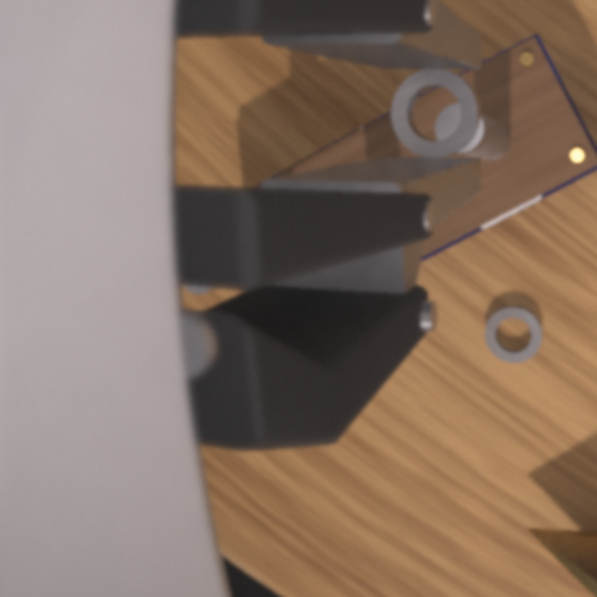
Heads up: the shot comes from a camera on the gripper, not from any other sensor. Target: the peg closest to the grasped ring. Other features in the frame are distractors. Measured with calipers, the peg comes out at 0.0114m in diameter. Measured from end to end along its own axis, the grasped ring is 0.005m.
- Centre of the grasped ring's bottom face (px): (438, 113)
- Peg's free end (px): (459, 128)
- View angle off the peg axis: 10°
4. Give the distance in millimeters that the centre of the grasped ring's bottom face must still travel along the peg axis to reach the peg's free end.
Unclear when looking along the axis: roughly 0 to 9 mm. A look from the side would settle it.
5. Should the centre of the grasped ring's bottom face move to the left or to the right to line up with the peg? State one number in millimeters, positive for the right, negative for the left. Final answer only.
4.7
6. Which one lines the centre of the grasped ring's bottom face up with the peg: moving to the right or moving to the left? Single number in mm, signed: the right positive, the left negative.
4.7
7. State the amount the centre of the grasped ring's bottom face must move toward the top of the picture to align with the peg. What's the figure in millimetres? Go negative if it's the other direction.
-3.3
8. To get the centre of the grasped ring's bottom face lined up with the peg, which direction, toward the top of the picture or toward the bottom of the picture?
Down
